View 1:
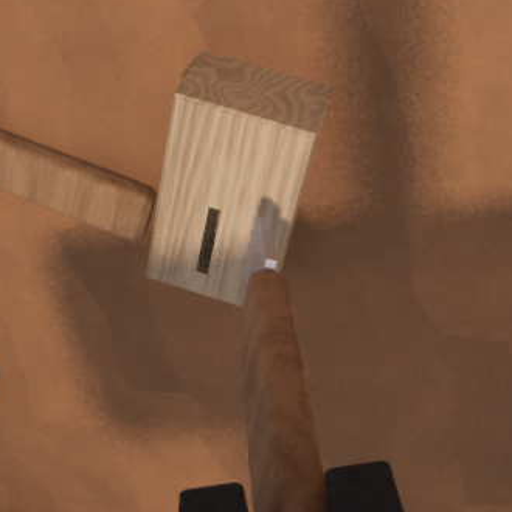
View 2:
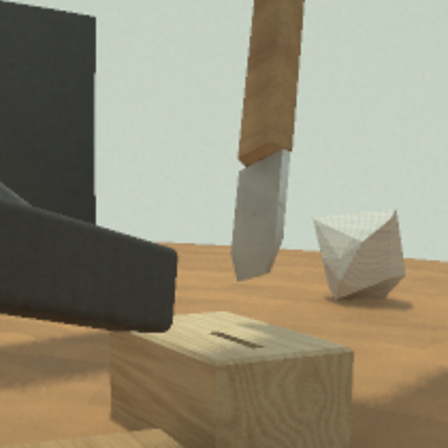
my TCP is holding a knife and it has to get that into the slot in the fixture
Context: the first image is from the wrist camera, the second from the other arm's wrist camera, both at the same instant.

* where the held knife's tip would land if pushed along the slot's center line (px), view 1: (263, 215)
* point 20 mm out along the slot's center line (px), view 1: (187, 287)

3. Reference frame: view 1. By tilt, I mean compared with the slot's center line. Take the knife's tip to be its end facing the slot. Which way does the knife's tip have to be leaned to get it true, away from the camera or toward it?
Toward

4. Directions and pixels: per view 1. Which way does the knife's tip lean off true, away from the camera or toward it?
Away
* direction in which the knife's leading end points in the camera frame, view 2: [-0.09, 0.99, -0.07]
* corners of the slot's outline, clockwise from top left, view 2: (206, 332), (218, 331), (265, 347), (252, 348)
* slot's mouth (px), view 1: (208, 241)

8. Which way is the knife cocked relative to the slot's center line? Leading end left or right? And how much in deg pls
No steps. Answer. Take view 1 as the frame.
12° left
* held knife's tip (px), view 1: (252, 243)
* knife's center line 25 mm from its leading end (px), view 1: (258, 289)
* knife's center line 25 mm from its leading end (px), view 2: (261, 184)
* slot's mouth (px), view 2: (234, 339)
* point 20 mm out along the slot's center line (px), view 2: (235, 254)
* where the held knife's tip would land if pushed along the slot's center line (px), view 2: (252, 326)
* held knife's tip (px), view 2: (253, 277)

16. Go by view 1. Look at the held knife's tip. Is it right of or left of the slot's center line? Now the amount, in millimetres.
10.8 mm right
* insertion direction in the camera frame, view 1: [0.28, -0.65, 0.71]
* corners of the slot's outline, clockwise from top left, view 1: (208, 207), (221, 210), (207, 274), (195, 271)

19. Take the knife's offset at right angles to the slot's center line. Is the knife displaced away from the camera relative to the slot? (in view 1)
No

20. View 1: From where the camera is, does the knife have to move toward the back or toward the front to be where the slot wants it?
back

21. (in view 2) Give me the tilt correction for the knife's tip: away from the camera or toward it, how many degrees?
Away from the camera, 20°

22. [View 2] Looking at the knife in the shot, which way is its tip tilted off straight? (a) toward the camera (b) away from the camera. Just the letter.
a
